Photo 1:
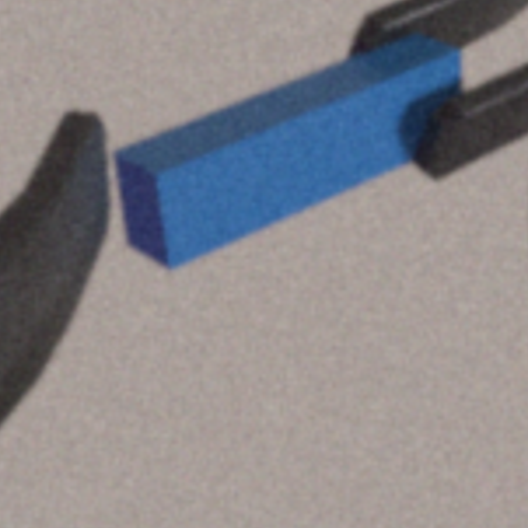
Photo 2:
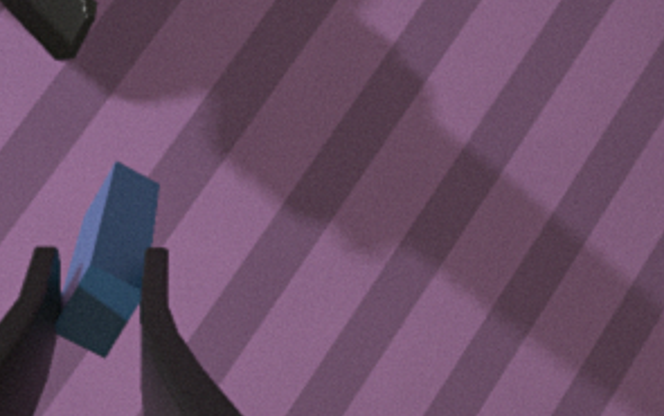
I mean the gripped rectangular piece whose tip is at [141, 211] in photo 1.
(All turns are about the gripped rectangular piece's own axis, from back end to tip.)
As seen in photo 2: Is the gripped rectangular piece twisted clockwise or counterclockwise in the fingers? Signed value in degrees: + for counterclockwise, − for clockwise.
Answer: -29

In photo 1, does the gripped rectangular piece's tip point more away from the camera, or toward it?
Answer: toward
